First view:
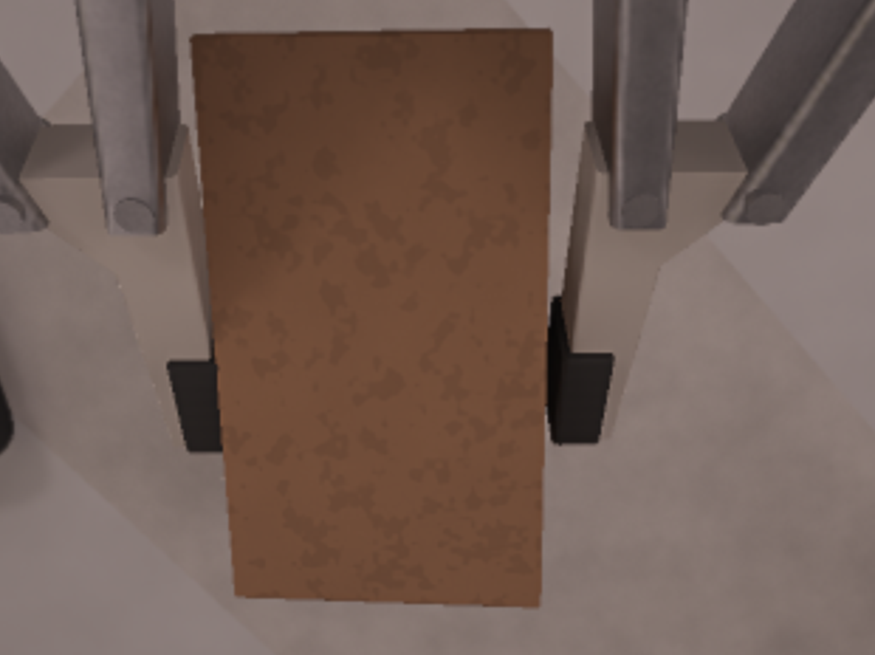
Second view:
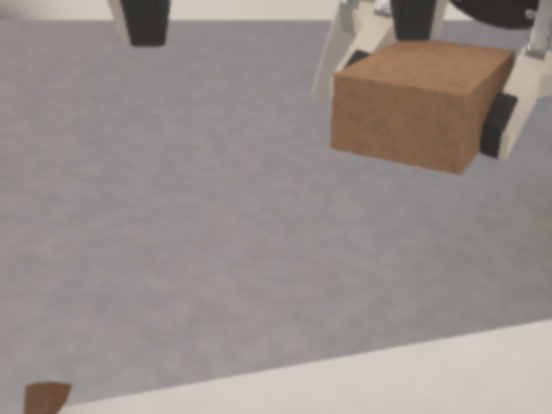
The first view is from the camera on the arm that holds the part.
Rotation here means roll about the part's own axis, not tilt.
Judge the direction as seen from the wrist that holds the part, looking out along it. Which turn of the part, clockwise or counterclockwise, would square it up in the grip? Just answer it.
Counterclockwise

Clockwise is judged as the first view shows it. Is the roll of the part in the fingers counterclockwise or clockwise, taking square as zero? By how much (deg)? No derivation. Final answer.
Clockwise, 8 deg

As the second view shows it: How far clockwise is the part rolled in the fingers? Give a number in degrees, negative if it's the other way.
-8

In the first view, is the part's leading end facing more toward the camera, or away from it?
Away

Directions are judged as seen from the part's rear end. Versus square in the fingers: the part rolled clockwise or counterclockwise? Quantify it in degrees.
Clockwise, 8 deg
